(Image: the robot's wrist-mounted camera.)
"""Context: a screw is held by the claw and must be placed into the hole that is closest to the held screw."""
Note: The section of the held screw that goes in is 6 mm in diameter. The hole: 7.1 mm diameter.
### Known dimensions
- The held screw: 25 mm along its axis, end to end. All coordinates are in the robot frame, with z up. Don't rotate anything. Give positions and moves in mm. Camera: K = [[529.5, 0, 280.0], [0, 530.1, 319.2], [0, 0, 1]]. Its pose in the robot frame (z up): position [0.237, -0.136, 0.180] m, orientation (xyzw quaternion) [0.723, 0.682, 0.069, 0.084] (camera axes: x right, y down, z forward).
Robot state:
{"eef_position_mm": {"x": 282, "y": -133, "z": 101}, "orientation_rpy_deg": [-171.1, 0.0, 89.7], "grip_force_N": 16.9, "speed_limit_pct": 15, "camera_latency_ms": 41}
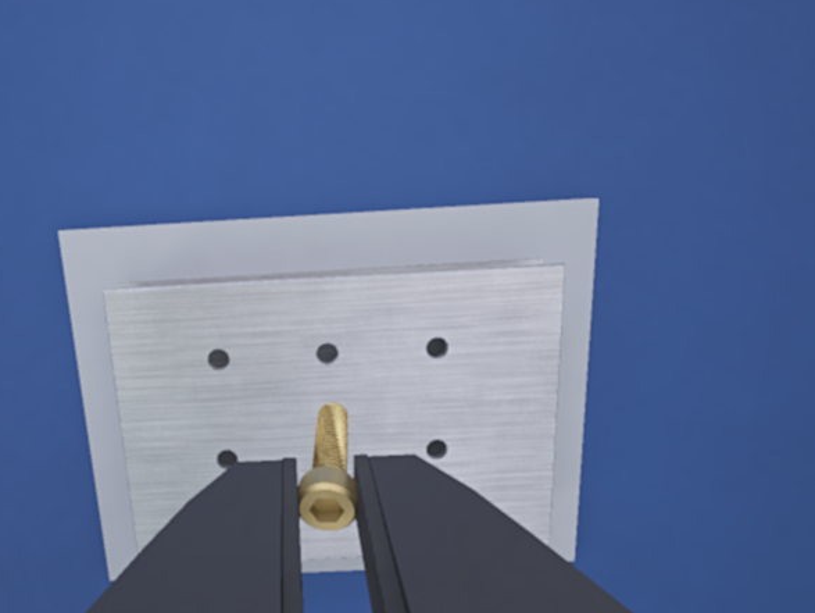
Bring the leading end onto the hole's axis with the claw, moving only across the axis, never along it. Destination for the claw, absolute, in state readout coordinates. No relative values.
{"x": 288, "y": -130, "z": 101}
